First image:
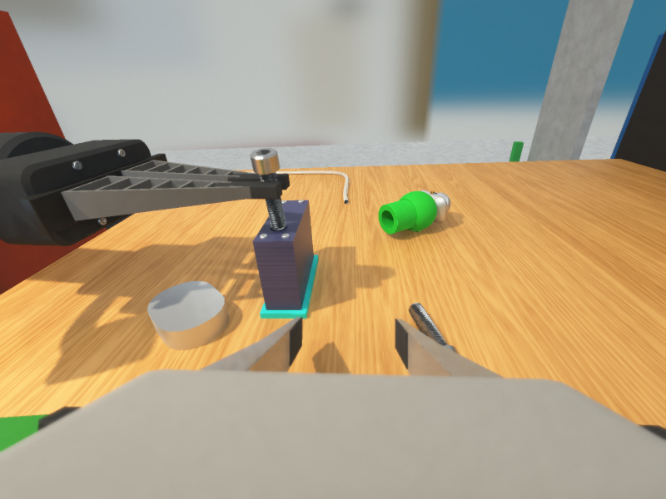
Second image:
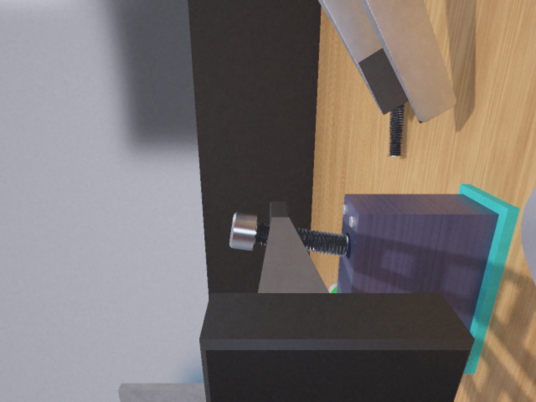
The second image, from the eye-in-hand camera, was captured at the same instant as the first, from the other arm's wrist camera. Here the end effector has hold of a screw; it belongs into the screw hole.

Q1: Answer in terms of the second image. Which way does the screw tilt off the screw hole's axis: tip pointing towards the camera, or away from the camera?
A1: away
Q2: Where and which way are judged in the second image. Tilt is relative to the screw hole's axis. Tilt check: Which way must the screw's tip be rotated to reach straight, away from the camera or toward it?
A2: The tip must be rotated 4.6° toward the camera.
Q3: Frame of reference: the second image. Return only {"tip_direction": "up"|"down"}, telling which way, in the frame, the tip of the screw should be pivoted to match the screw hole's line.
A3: {"tip_direction": "up"}
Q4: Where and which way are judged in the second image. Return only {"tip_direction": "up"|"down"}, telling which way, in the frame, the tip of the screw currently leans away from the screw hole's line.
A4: {"tip_direction": "down"}
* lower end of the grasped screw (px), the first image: (278, 226)
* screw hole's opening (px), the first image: (278, 227)
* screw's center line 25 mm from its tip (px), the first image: (271, 192)
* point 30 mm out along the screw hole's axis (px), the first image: (272, 183)
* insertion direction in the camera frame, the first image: [0.04, 0.87, 0.48]
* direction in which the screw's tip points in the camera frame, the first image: [0.06, 0.79, 0.62]
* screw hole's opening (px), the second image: (347, 245)
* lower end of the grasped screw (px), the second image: (345, 245)
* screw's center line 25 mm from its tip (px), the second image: (289, 237)
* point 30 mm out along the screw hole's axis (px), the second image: (279, 245)
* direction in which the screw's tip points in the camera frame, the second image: [0.99, 0.15, 0.06]
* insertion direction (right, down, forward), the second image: [1.00, 0.00, 0.00]
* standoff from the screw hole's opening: 0.9 mm
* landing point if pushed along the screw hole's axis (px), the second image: (347, 245)
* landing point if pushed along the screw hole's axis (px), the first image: (279, 227)
